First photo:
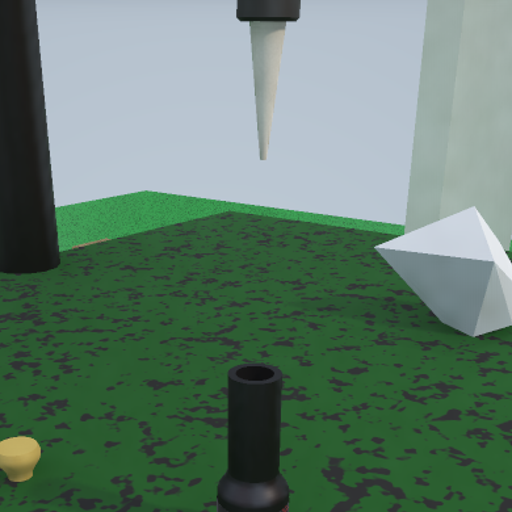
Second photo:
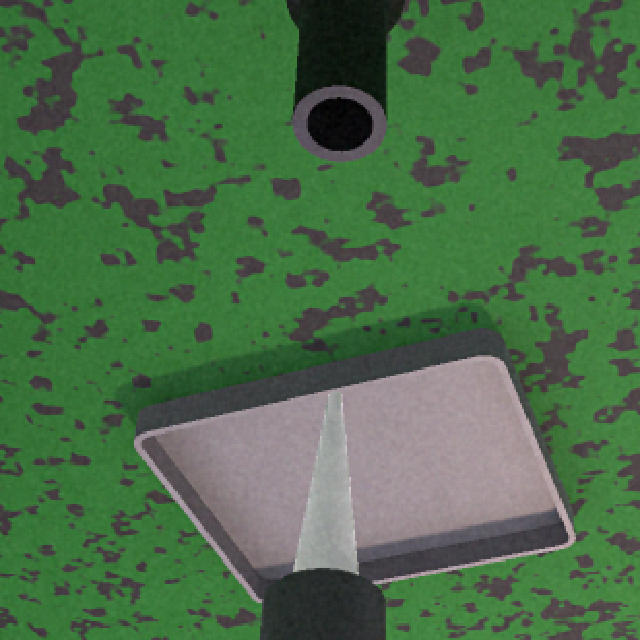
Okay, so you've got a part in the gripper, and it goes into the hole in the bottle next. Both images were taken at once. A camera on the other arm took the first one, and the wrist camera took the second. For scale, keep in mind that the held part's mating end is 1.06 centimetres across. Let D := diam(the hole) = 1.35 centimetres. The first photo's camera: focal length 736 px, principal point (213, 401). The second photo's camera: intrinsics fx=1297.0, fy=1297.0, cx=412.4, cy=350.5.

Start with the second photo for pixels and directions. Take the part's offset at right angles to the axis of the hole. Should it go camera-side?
Yes.
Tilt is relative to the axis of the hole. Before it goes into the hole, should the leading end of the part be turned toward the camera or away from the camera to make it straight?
away
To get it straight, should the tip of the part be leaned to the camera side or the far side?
Lean it 2° to the far side.
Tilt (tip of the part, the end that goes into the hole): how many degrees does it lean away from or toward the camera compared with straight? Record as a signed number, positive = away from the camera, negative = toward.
-2°
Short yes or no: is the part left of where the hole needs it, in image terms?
No
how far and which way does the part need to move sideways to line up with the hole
1.1 mm left
